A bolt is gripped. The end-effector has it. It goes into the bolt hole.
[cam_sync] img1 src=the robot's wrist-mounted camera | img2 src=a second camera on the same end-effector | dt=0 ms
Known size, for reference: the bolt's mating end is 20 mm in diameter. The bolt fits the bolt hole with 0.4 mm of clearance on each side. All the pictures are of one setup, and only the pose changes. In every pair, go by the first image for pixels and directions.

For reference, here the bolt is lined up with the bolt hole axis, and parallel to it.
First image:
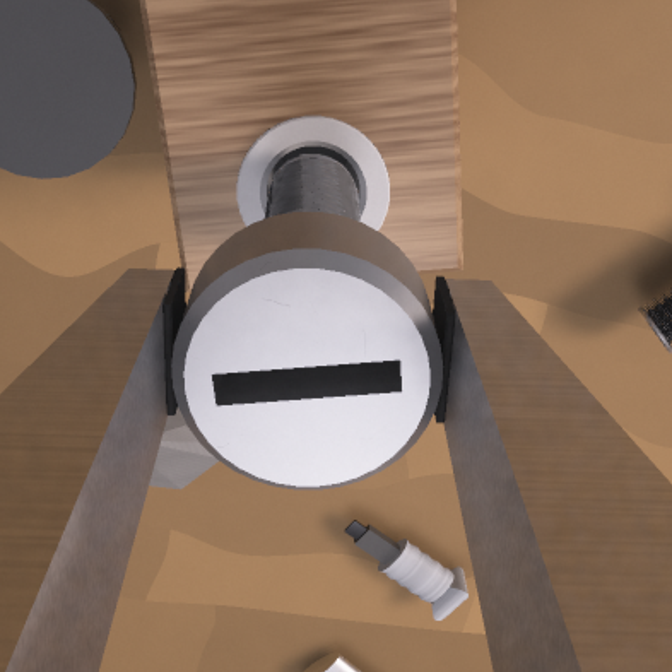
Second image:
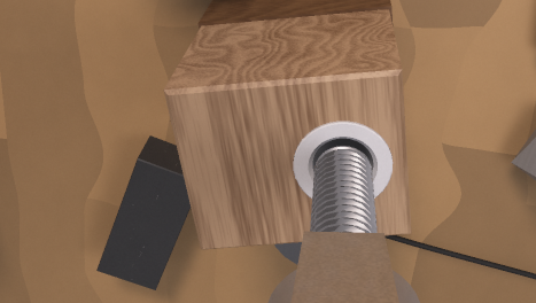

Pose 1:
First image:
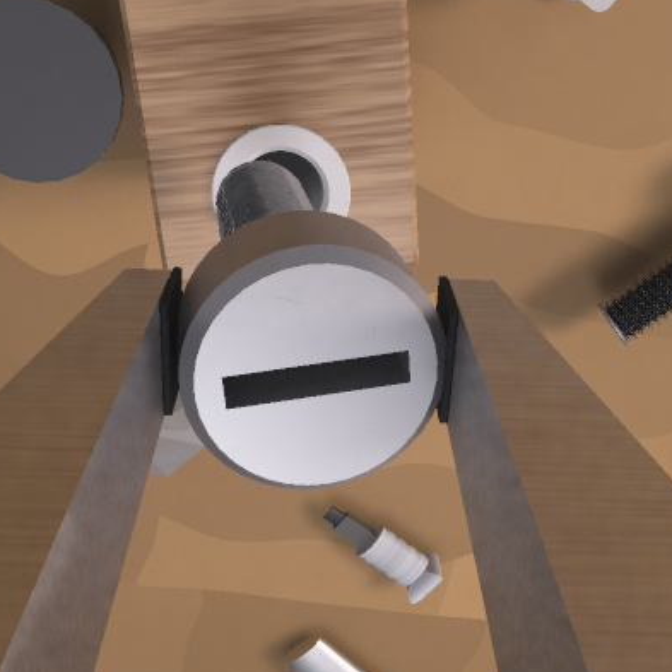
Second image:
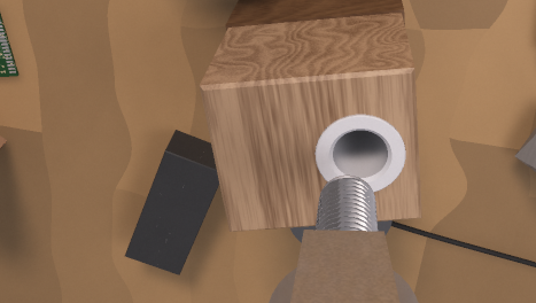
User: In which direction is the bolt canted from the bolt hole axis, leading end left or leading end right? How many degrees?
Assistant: 8° left

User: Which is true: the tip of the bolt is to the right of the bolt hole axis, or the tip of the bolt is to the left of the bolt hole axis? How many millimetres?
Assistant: 4.4 mm left

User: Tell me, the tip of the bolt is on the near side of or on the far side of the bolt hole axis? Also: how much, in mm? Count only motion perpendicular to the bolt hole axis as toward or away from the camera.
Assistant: 4.2 mm to the near side
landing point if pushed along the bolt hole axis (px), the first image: [265, 174]
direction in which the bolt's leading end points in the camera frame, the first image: [-0.16, -0.40, 0.90]

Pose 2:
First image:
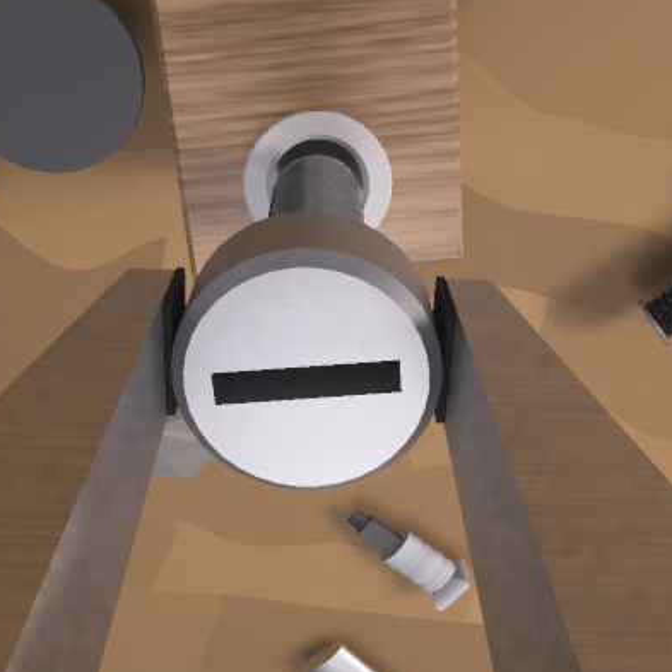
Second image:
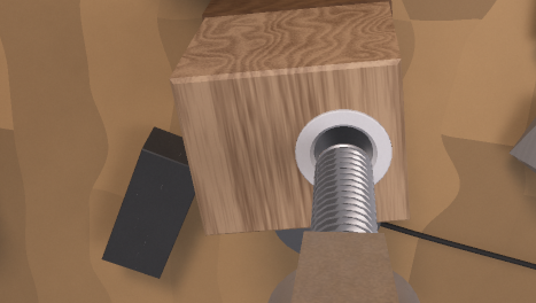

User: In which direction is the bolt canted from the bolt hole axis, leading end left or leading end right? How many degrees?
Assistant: 0°

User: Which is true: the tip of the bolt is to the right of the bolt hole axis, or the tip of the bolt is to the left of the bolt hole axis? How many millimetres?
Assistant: 0.0 mm

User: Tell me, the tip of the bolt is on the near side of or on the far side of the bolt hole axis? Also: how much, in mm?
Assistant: 0.0 mm
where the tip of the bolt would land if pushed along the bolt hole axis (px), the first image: [317, 185]
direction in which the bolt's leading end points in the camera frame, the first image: [0.00, -0.42, 0.91]

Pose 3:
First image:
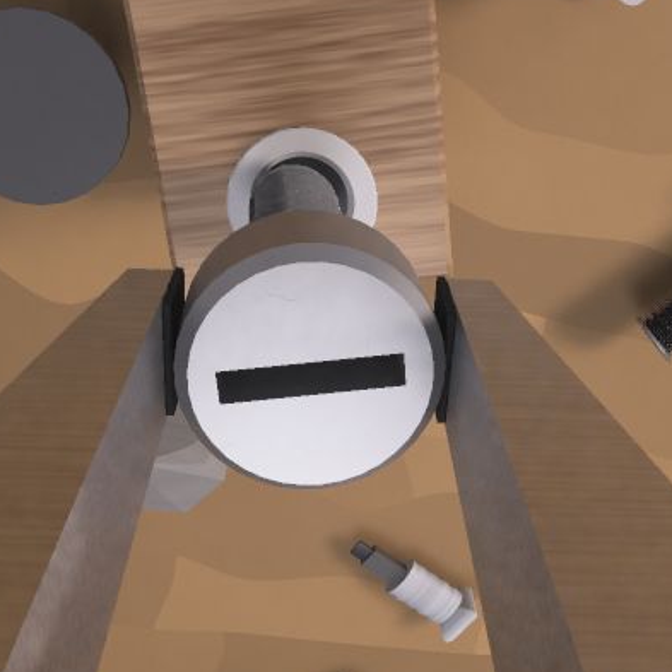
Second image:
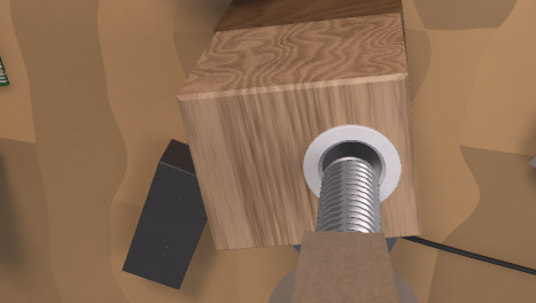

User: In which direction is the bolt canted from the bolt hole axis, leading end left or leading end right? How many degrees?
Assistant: 3° left

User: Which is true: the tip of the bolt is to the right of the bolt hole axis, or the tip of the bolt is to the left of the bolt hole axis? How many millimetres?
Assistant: 1.8 mm left

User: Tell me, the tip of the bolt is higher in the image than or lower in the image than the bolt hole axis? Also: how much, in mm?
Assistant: 0.5 mm higher
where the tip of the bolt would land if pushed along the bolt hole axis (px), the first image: [294, 201]
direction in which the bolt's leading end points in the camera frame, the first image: [-0.07, -0.39, 0.92]

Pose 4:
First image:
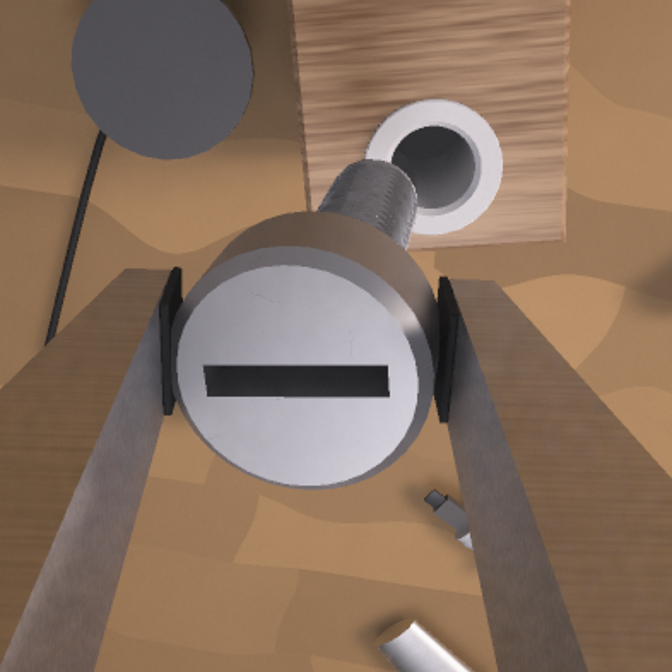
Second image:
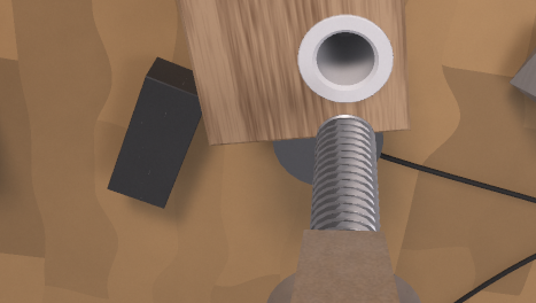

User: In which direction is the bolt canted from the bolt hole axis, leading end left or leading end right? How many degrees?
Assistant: 7° right

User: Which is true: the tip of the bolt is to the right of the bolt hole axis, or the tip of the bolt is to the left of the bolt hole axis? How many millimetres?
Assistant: 14.3 mm left

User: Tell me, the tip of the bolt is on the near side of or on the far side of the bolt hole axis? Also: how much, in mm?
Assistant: 2.2 mm to the near side
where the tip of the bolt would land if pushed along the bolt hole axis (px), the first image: [373, 168]
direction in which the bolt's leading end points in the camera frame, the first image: [0.16, -0.40, 0.90]

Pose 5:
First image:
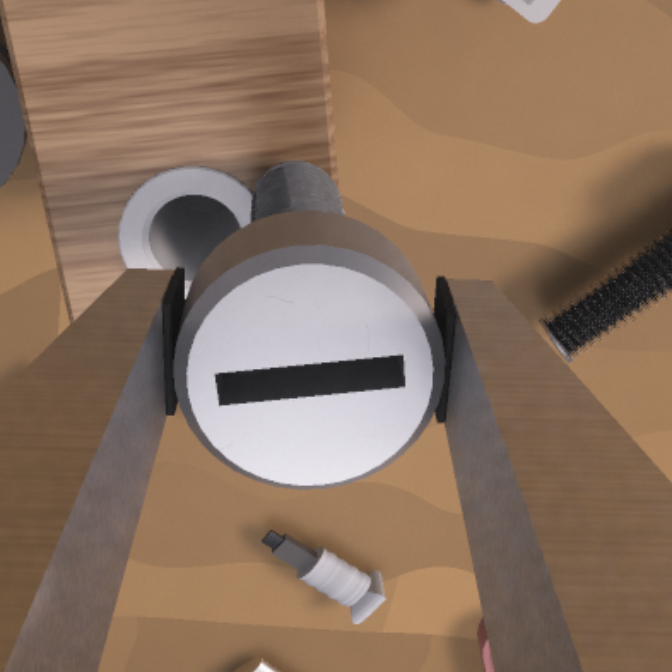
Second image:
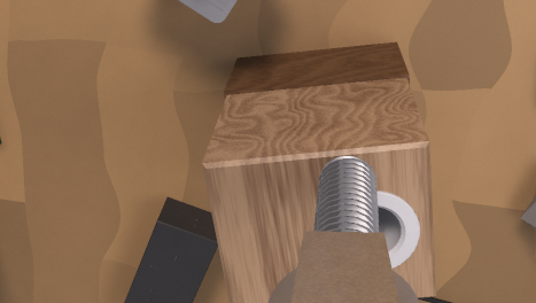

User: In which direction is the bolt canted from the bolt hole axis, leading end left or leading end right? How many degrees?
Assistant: 1° right

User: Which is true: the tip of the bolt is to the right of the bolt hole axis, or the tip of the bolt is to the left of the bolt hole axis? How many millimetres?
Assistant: 21.9 mm right

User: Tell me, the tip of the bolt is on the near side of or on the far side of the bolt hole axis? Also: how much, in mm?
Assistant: 10.1 mm to the near side
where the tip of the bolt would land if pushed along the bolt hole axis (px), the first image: [295, 202]
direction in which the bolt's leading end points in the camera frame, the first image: [-0.06, -0.40, 0.91]
